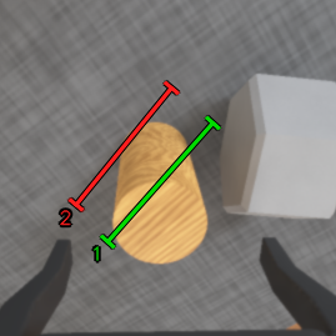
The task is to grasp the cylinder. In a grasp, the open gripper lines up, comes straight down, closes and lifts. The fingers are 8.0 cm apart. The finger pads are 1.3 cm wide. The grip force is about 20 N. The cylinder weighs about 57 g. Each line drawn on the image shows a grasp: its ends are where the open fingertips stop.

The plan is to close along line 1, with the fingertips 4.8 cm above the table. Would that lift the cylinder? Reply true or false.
true
